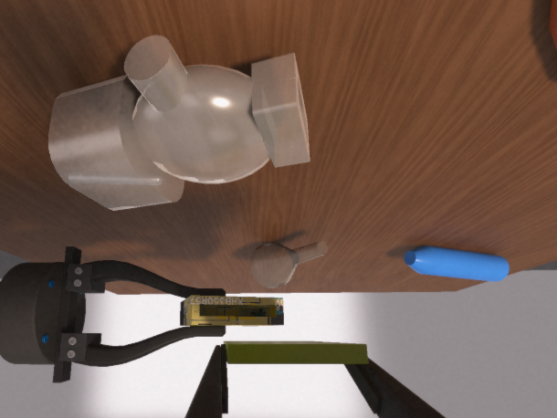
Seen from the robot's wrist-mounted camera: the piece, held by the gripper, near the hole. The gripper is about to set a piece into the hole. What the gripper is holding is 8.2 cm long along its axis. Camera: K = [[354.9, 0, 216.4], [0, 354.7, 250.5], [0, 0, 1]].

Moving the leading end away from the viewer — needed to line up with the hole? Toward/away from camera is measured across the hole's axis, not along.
no
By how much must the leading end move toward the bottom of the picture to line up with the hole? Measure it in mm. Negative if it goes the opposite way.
-20.3
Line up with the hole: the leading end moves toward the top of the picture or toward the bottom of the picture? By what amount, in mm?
up, 20.3 mm
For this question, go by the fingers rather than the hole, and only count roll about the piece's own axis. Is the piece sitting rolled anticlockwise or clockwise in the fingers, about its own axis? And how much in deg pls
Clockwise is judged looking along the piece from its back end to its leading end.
0 deg
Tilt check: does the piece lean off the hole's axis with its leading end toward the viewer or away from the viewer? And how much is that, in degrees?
away, 12 deg
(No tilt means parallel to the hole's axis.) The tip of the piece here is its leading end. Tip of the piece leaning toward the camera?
No
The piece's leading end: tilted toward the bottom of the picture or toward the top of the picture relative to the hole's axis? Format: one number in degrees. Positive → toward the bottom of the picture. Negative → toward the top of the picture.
1
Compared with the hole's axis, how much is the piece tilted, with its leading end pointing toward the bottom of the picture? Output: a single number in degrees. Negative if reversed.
1
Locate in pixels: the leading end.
(265, 346)
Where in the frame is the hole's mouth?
(238, 310)
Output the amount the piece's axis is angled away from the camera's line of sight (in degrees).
8 deg
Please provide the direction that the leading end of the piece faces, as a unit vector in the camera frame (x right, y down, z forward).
[0.00, 0.23, 0.97]
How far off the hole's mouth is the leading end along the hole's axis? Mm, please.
11.2 mm
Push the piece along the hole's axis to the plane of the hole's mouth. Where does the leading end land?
(258, 345)
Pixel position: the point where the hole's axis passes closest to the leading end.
(243, 309)
